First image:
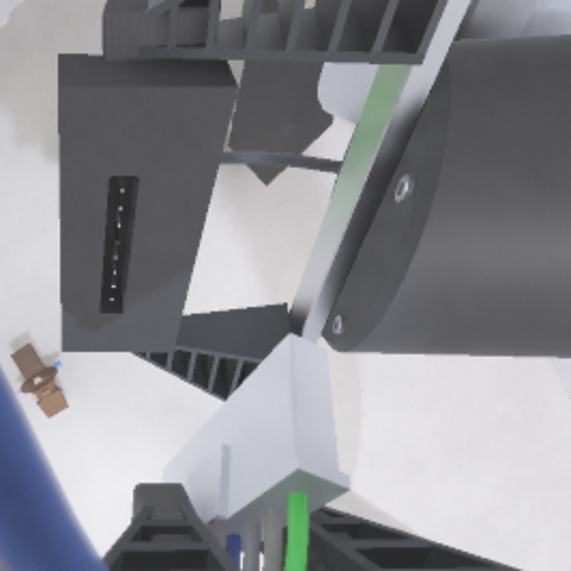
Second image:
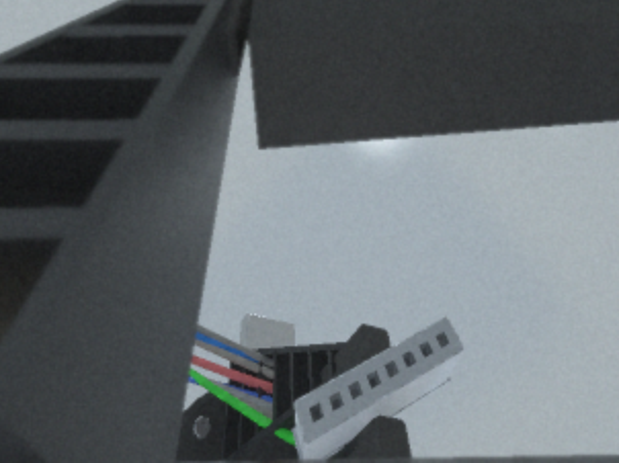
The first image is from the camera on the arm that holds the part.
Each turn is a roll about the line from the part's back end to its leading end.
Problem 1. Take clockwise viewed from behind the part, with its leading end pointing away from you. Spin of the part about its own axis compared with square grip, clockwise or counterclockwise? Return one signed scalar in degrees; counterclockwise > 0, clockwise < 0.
-18
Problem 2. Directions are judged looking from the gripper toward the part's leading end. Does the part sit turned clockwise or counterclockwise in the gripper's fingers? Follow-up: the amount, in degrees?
Clockwise, 18°
